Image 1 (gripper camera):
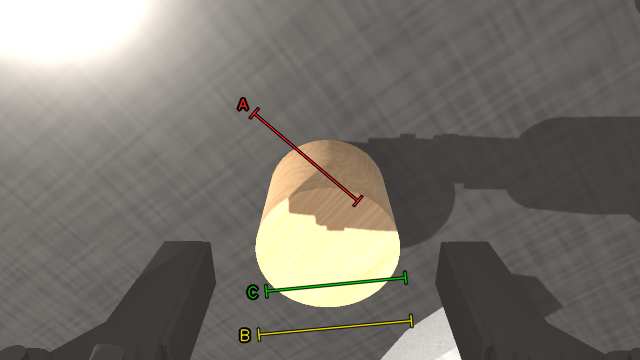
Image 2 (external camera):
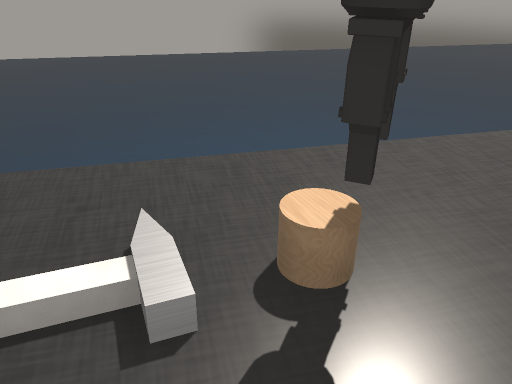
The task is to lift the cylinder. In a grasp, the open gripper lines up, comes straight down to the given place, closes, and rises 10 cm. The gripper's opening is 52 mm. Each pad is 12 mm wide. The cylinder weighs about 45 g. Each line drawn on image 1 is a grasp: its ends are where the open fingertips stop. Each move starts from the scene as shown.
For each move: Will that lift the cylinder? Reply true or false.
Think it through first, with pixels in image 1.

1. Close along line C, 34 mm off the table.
Open fingertips: (266, 291) and (405, 277)
Way in: clear.
The fingers overlap it by 8 mm from their tips.
They meet a corner or a slope.
That's too steep for friction to hold.
Answer: false

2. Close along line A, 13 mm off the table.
Open fingertips: (254, 113) and (357, 201)
Way in: a finger hits the cylinder at (378, 234).
Answer: false
